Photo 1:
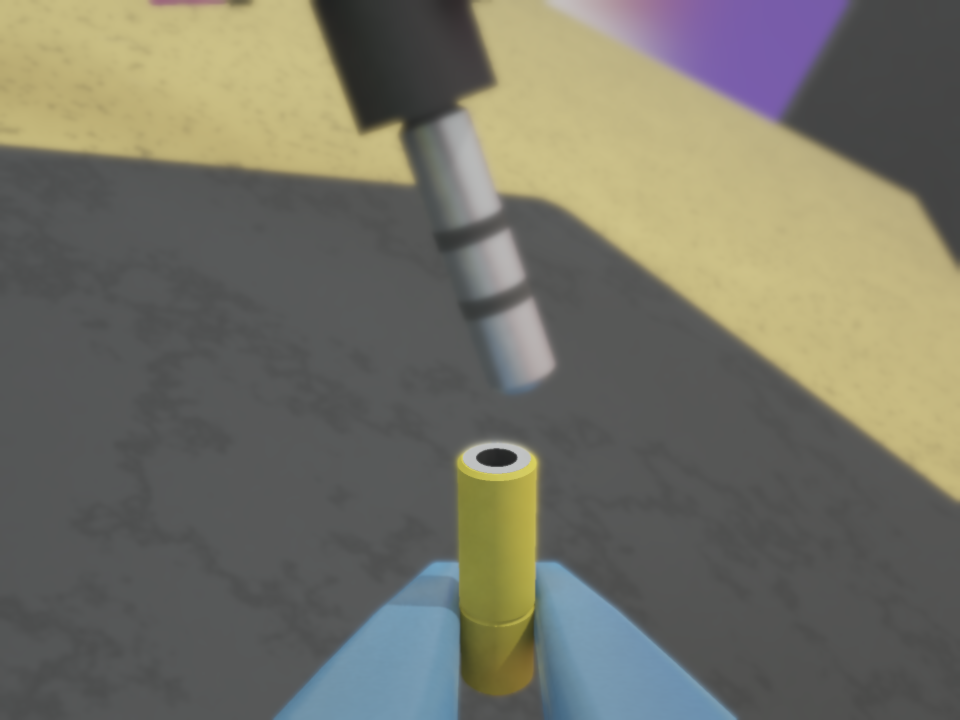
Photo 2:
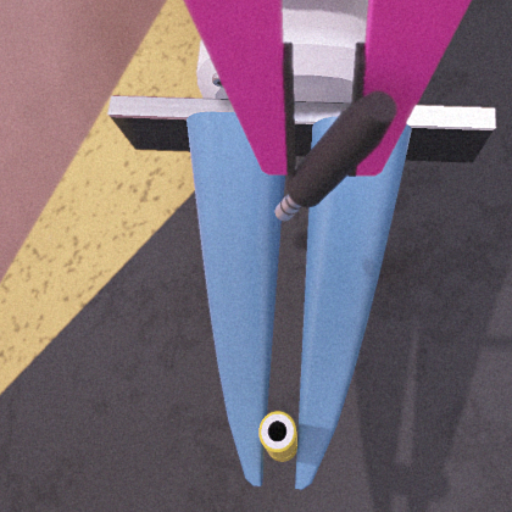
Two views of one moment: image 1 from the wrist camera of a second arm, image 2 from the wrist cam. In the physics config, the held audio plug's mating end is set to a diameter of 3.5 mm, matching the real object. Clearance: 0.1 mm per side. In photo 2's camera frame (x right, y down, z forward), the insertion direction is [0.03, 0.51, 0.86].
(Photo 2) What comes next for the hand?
Tilt the held audio plug's rear end 18° to the left and 6° toward the top of the picture, pivoting on its tip. Shift the held audio plug 1.7 mm to the left and 35.6 mm toward the bottom of the picture. Then push it straight in.
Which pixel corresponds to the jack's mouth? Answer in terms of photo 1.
(496, 458)
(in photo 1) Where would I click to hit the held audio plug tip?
(524, 383)
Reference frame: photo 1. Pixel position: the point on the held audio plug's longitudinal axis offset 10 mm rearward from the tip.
(457, 192)
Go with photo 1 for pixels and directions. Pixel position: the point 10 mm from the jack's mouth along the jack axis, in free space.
(496, 354)
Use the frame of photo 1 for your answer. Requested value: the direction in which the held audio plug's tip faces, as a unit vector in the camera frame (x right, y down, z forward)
[0.33, 0.90, 0.27]
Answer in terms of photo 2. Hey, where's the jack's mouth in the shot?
(277, 431)
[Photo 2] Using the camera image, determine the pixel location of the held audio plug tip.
(283, 213)
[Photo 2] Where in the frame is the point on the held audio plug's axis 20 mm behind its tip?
(316, 176)
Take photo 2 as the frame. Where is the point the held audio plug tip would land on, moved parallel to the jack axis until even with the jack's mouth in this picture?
(287, 255)
